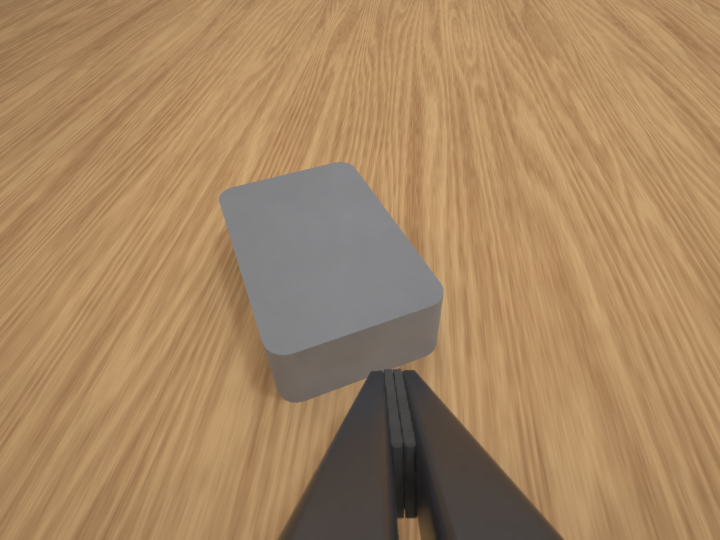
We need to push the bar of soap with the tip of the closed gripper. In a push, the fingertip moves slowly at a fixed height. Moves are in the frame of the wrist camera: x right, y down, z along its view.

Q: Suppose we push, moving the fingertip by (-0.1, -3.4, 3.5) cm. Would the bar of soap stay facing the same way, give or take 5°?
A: No
